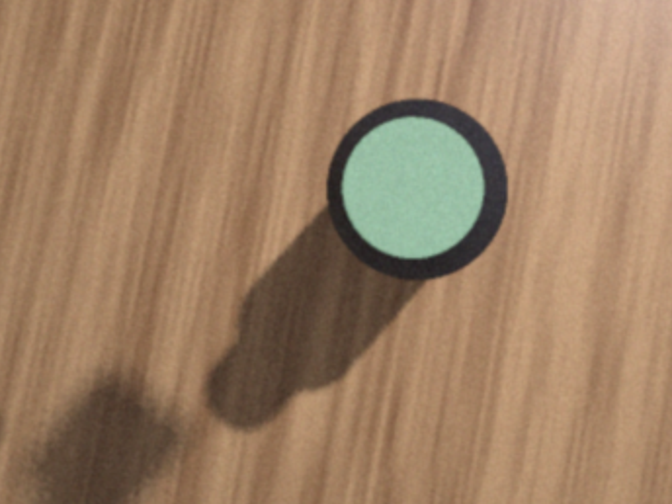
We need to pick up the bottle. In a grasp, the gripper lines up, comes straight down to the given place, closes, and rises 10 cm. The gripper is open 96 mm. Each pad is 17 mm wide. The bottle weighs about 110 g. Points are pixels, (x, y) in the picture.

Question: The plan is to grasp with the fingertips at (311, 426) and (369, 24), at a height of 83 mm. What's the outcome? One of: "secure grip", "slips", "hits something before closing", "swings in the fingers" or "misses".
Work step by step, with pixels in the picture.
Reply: Way in: clear.
The fingers overlap it by 24 mm from their tips.
They meet a corner or a slope.
That's too steep for friction to hold.
Answer: slips
